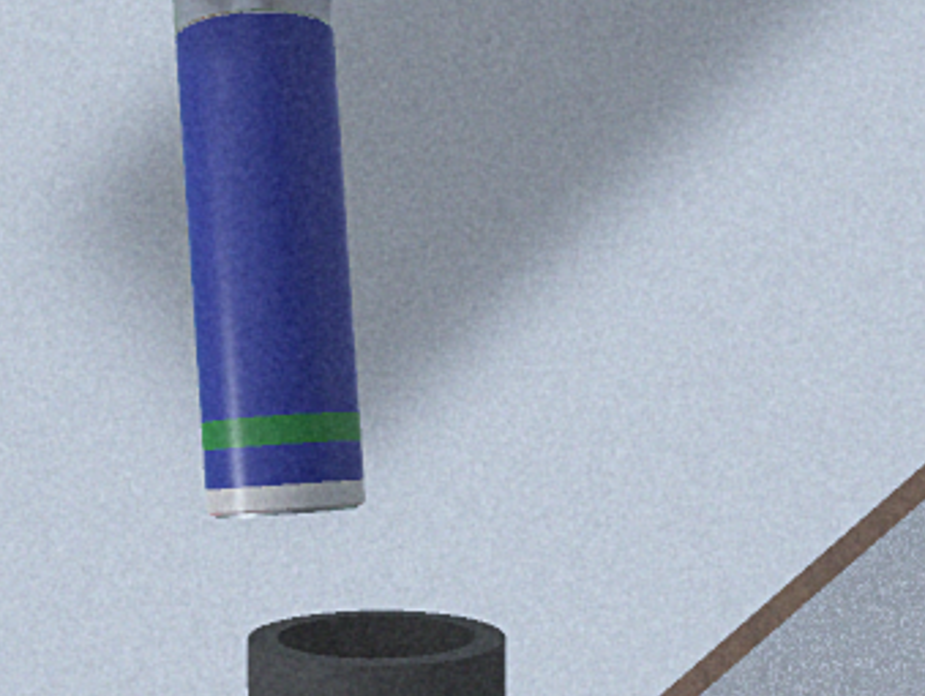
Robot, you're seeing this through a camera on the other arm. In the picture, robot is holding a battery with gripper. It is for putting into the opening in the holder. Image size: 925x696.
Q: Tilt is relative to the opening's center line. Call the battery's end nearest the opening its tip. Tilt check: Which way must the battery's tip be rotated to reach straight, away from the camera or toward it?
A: The tip must be rotated 6° away from the camera.
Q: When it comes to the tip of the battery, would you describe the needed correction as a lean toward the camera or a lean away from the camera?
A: Away
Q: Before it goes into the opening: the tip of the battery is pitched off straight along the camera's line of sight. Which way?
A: Toward the lens
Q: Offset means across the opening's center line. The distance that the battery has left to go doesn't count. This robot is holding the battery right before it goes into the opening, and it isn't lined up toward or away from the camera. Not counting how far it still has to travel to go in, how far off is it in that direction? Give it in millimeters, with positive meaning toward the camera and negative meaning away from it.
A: -8.2 mm
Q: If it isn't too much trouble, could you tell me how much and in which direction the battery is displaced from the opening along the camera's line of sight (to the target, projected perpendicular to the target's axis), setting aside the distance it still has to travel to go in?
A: 8.2 mm away from the camera
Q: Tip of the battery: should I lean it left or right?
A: Left.
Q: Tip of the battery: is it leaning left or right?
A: Right.
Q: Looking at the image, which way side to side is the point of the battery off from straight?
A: Right
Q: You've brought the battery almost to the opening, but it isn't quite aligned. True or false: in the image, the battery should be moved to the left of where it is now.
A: False
